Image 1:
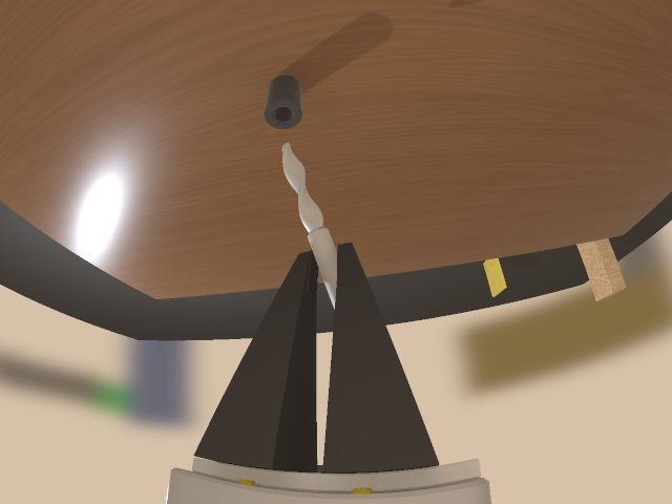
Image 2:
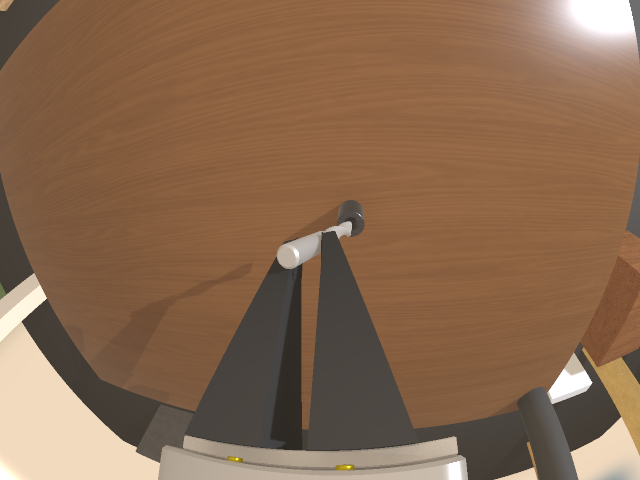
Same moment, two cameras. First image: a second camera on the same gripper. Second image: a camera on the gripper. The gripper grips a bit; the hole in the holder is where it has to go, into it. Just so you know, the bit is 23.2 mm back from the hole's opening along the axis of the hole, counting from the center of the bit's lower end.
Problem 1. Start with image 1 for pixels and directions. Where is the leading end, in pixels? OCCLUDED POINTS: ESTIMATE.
[286, 148]

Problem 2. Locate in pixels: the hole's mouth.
[283, 115]

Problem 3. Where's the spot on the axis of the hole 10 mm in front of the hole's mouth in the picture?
[282, 125]

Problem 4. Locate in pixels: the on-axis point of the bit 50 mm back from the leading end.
[315, 228]

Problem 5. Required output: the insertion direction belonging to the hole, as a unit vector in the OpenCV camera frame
[-0.09, -0.89, 0.44]

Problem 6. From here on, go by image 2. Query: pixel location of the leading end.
[348, 228]

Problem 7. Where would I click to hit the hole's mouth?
[350, 224]

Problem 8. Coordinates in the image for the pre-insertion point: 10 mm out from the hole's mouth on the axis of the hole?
[350, 229]

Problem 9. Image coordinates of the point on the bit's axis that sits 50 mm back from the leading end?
[323, 240]

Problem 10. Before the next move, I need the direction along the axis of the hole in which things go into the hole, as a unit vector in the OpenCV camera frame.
[0.11, -0.43, 0.90]

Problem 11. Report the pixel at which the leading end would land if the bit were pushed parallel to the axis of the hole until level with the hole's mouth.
[348, 217]

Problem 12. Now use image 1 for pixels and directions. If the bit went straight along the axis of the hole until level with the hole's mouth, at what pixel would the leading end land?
[287, 123]

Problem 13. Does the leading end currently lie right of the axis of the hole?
Yes

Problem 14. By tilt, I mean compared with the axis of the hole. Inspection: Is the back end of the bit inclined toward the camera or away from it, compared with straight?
The back end is inclined 12° away from the camera.

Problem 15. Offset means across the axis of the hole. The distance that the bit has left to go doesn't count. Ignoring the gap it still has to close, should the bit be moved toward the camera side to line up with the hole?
Yes

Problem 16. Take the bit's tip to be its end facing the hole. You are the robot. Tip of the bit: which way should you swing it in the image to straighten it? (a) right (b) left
a

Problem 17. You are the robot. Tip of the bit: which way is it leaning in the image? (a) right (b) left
b

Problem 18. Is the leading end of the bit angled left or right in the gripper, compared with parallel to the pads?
Left

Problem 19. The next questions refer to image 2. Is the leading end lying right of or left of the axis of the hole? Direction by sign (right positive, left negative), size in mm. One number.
-1.6

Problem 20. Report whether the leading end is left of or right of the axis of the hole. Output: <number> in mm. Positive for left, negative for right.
1.6
